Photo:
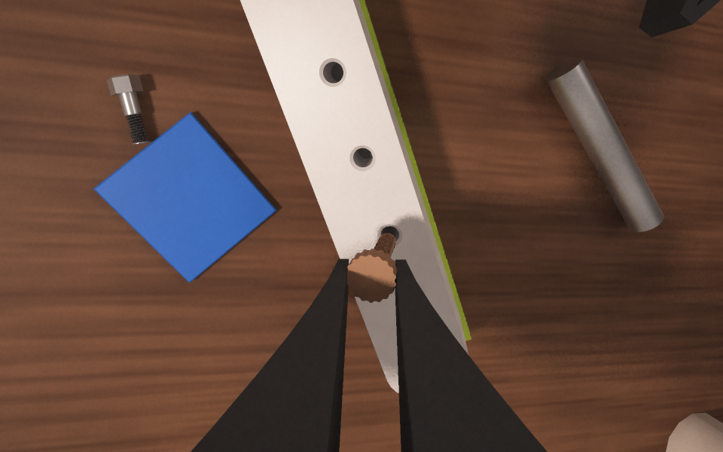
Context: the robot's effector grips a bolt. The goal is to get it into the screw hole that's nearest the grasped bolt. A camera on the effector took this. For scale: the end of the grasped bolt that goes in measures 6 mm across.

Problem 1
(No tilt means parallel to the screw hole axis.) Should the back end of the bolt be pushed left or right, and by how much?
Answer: Right, 7°
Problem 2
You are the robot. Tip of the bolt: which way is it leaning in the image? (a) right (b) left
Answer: a
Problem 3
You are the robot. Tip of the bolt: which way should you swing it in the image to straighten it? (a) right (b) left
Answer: b
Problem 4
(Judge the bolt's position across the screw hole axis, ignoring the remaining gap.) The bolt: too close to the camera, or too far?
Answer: Too close
